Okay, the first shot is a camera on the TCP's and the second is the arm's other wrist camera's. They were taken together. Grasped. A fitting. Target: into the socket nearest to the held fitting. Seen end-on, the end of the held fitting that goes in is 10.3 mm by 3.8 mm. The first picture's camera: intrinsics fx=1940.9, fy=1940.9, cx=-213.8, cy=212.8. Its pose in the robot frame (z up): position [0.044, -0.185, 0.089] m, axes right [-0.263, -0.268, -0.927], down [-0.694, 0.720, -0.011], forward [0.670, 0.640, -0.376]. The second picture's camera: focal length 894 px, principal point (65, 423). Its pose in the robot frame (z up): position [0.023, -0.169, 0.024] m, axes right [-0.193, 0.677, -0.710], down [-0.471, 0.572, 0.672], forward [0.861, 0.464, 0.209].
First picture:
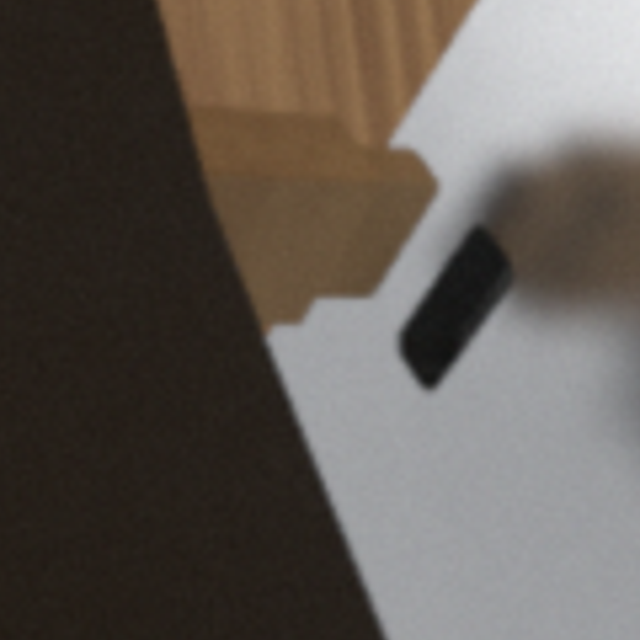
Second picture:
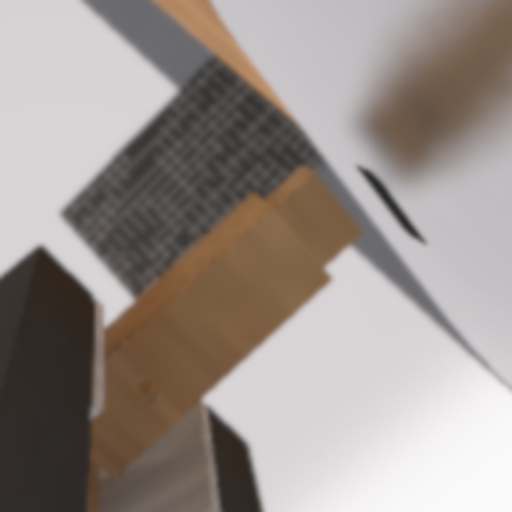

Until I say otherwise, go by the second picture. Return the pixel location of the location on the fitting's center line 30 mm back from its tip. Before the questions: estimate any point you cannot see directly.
(139, 376)
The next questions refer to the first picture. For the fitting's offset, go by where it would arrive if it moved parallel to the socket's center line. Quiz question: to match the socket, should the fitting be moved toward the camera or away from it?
Toward it
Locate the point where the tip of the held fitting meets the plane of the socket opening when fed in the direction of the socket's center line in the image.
(437, 225)
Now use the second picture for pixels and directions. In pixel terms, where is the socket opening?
(391, 205)
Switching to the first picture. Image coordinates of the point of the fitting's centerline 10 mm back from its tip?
(261, 220)
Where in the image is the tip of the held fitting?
(394, 225)
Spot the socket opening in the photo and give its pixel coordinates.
(452, 310)
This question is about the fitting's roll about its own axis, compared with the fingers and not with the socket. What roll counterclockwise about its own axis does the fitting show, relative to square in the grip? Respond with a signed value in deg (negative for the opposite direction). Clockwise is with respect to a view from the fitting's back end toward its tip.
2
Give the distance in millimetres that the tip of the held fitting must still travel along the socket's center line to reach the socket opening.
3.5 mm
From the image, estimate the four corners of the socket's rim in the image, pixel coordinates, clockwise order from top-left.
(477, 215), (520, 274), (428, 401), (390, 342)
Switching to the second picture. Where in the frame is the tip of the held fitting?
(333, 199)
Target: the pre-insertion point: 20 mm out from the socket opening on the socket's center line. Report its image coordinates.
(254, 331)
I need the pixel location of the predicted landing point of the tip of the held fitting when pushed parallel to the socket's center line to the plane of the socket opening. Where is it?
(357, 176)
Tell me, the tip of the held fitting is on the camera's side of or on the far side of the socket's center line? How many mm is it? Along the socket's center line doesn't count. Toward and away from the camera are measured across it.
Far side, 2.6 mm
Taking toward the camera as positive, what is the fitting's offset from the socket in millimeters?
-2.6 mm
